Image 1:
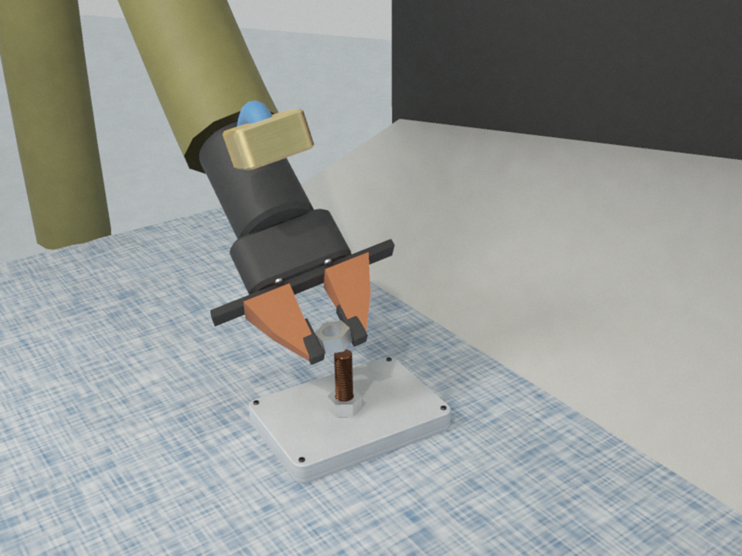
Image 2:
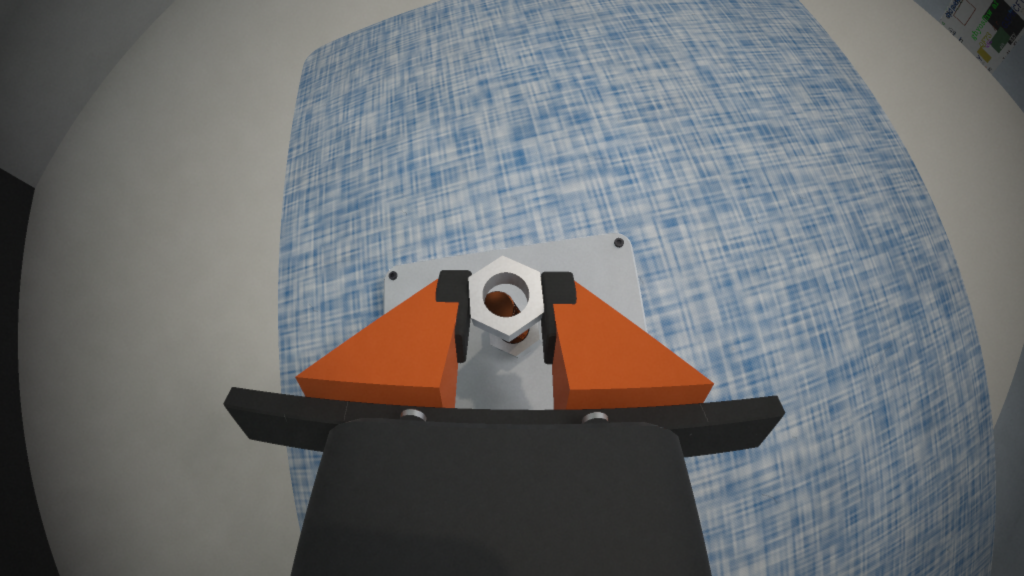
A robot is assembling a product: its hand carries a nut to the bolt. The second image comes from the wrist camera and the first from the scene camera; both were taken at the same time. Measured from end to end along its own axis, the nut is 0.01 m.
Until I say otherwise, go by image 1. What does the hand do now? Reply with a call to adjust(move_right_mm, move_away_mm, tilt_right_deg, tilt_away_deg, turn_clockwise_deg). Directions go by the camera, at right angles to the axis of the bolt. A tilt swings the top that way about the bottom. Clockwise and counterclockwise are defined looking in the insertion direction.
adjust(4.6, 1.0, 10, 5, 0)
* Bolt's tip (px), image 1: (343, 353)
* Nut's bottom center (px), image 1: (335, 343)
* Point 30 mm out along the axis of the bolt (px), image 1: (341, 311)
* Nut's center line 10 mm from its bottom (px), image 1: (332, 330)
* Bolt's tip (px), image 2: (495, 308)
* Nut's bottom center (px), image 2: (505, 304)
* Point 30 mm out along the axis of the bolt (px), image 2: (469, 280)
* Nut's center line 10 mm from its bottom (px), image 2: (505, 294)
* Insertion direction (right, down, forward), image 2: [0.18, 0.28, 0.94]
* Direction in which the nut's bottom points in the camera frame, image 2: [-0.01, 0.30, 0.95]
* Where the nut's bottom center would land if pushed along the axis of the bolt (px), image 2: (510, 310)
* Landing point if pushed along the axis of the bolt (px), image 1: (335, 354)
